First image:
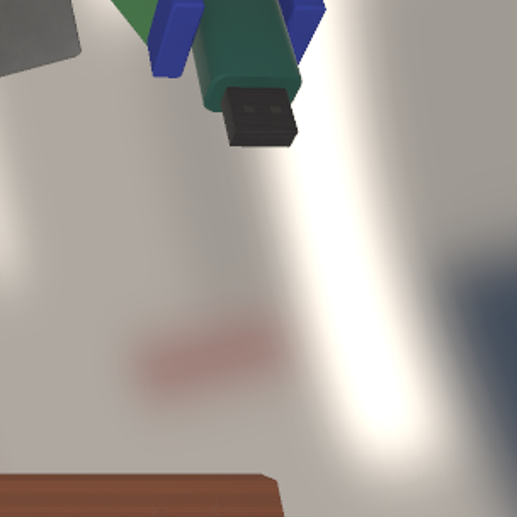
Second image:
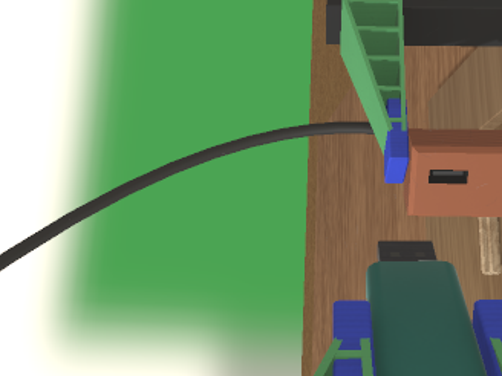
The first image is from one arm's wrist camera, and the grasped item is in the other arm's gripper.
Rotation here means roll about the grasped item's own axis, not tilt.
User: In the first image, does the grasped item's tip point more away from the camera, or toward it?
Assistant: Toward

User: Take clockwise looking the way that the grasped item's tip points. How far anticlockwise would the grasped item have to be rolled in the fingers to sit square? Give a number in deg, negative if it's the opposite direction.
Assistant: 0.0
